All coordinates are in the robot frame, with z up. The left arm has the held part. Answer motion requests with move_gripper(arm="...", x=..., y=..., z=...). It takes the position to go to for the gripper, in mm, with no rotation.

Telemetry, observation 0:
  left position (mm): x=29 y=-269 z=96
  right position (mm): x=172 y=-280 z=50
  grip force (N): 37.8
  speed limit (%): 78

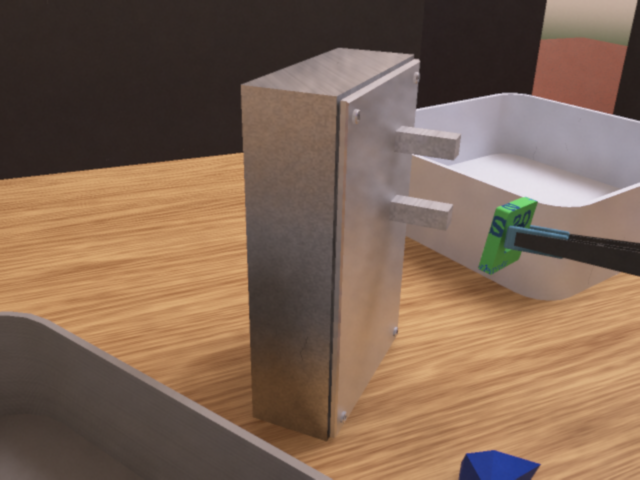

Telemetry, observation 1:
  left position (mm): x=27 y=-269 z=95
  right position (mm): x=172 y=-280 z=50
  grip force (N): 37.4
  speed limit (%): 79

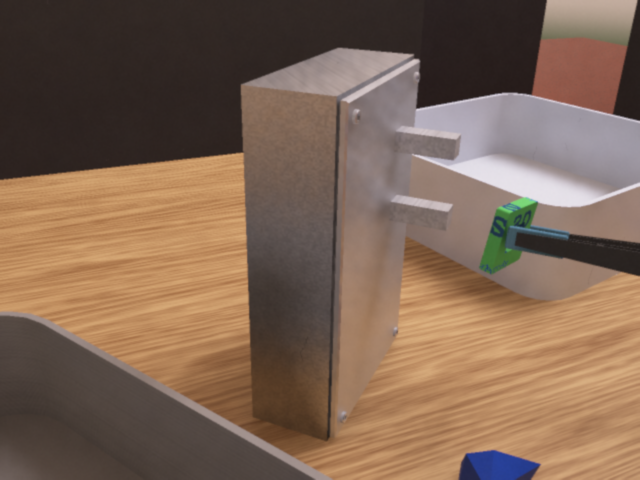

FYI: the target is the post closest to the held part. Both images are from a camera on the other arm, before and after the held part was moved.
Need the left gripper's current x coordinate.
27 mm

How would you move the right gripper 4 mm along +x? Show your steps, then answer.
Now at x=172 y=-280 z=50
Move by x=4 y=0 z=0
x: 172 + 4 = 176
y: -280 + 0 = -280
z: 50 + 0 = 50
=> move_gripper(arm="right", x=176, y=-280, z=50)

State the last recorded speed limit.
79%

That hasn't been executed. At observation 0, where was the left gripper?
x=29 y=-269 z=96
